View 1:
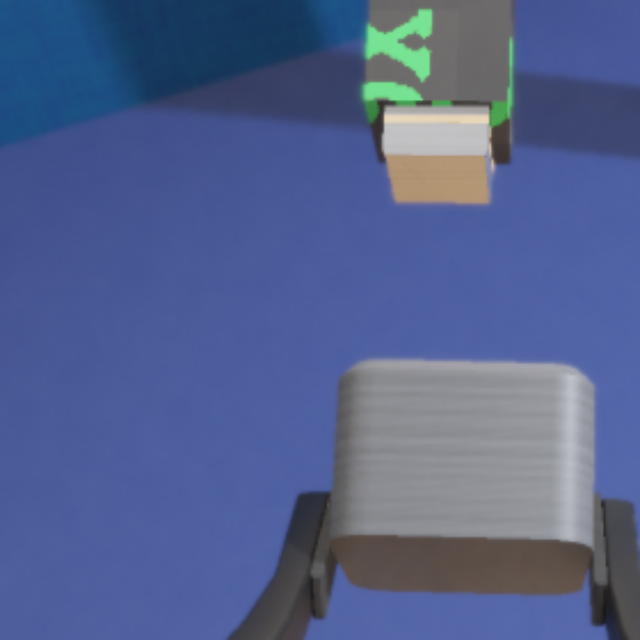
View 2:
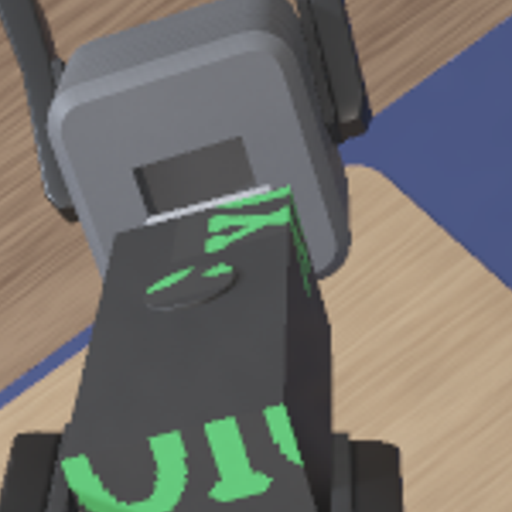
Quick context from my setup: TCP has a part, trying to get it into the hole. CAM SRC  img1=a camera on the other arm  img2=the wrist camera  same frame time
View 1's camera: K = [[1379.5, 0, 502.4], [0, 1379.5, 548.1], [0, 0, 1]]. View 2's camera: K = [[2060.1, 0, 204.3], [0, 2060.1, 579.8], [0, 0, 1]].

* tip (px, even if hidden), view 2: [226, 258]
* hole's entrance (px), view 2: [204, 205]
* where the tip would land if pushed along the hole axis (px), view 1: [429, 396]
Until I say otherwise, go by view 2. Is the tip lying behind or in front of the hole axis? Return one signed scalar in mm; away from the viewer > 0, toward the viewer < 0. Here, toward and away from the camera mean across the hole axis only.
-4.7
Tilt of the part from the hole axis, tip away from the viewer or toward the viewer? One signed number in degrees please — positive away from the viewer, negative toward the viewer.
0
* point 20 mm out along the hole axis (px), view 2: [194, 273]
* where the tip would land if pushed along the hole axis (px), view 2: [235, 166]
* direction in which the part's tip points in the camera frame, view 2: [0.05, -0.49, 0.87]
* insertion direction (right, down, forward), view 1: [-0.03, 0.97, -0.23]
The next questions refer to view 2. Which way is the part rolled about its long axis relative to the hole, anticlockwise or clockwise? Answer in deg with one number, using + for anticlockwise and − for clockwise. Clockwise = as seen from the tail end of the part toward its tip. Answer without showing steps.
-1
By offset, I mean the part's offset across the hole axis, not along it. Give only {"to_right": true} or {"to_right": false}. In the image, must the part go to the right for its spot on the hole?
{"to_right": false}
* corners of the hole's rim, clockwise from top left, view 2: [131, 169], [240, 135], [275, 240], [168, 272]
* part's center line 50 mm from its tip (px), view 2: [202, 501]
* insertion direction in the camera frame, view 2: [0.05, -0.49, 0.87]
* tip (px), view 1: [438, 179]
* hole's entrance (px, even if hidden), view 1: [470, 406]
